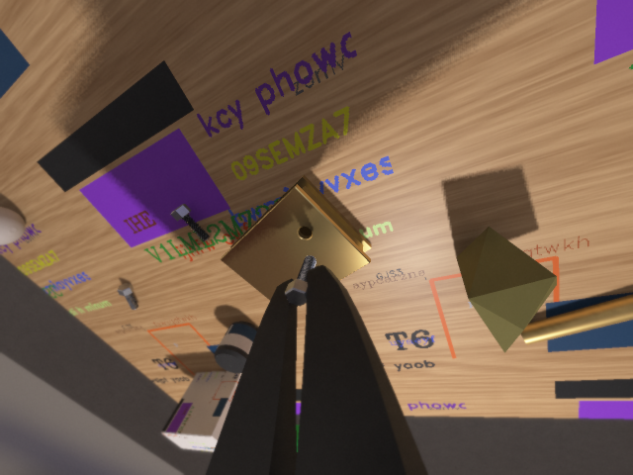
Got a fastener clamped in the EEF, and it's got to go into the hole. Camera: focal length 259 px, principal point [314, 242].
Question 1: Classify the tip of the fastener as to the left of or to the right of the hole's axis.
Right

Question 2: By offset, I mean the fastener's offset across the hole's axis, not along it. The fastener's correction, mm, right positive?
-6.5 mm

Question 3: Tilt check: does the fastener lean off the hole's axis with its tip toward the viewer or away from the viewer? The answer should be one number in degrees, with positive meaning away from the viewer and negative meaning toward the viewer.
-1

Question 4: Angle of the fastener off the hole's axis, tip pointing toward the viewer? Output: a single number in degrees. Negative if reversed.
1
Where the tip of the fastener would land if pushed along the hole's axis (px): [316, 244]
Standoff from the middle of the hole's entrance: 11.3 mm
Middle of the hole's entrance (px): [304, 233]
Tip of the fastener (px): [310, 259]
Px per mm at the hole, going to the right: 2.3
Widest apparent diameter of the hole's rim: 14 px
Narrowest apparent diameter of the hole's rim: 11 px
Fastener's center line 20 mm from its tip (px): [297, 295]

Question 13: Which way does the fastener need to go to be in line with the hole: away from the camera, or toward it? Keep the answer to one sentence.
It needs to go toward the camera.

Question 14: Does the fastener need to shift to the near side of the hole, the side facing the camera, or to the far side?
near
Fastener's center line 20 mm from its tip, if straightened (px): [297, 294]
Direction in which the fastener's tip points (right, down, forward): [0.21, -0.56, 0.80]
